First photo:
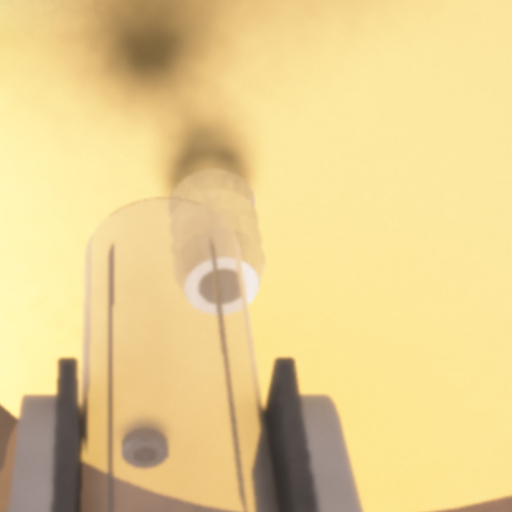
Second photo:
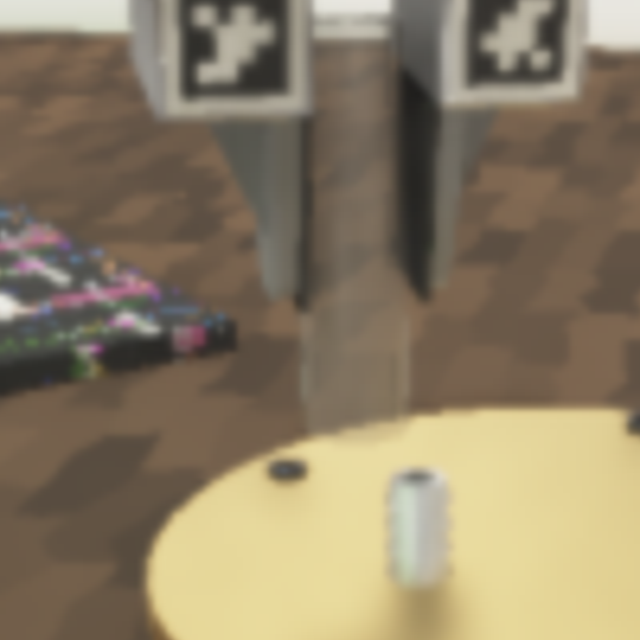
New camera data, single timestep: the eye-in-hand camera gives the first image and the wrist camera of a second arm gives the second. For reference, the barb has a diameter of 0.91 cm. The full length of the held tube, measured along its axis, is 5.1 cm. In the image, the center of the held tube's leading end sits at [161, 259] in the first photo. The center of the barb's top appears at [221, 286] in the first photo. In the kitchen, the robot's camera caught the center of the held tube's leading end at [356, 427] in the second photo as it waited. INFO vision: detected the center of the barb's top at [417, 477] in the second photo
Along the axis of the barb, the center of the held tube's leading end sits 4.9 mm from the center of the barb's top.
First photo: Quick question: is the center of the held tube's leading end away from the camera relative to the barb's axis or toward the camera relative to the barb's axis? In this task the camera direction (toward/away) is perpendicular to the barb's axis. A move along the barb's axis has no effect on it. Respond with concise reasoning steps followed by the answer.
The first photo: leading end at [161, 259], barb at [221, 286]
The second photo: leading end at [356, 427], barb at [417, 477]
Let g be the gap along the axis, d the offset away from the first photo's camera, and s the offset to the right in the first photo
s ≈ -5.2 mm
In the first photo it looks -3.0 mm out along the axis: 0.65 g + 0.76 d + 0.03 s = -3.0
In the second photo it looks 6.5 mm out along the axis: 0.93 g - 0.35 d + 0.14 s = 6.5
Solving: g = 4.8 mm, d = -7.9 mm
Final answer: toward
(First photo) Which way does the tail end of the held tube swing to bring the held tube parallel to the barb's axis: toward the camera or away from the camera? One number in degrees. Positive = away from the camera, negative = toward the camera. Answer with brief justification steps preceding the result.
Leading end at [161, 259]
20 mm back along its center line: [172, 427]
If it were straight, that would be at [172, 428]
The difference has a component of 0.7 px toward the camera
At about 9.13 px/mm, that's 0.7 / 9.13 = 0.1 mm
Its tail end leans asin(0.1 / 20) = 0° that way
Final answer: 0
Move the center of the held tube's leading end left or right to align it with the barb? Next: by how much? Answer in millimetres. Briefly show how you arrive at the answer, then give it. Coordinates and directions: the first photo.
Leading end at [161, 259], barb at [221, 286]
Gap along the axis ≈ 4.9 mm
Pushed straight on, it lands at [159, 226]
Its miss has a component of 55.9 px left
Scale that way ≈ 10.74 px/mm
Offset = 55.9 / 10.74 = 5.2 mm
Final answer: 5.2 mm right
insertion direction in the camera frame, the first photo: [0.00, -0.70, 0.71]
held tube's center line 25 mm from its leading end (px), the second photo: [351, 237]
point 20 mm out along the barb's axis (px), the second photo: [416, 326]
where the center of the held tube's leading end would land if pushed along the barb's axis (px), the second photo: [357, 462]
